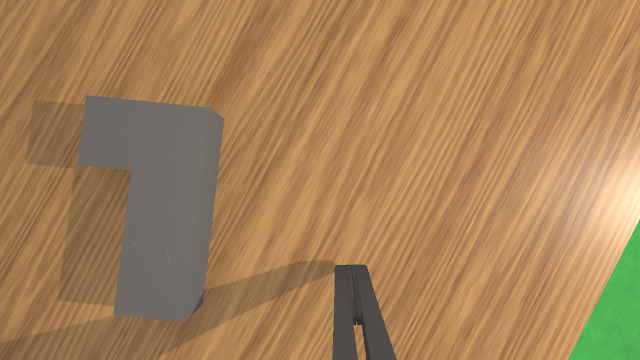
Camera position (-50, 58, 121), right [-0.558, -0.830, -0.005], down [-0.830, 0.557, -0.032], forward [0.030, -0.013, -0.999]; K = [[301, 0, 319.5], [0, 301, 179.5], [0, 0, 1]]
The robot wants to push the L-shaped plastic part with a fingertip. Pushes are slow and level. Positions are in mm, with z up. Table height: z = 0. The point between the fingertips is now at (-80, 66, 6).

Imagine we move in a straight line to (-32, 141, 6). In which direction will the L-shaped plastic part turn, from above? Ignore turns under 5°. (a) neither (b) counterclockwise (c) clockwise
c

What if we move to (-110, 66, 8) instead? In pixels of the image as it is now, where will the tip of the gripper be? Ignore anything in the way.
(396, 337)

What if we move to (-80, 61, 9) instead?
(361, 262)
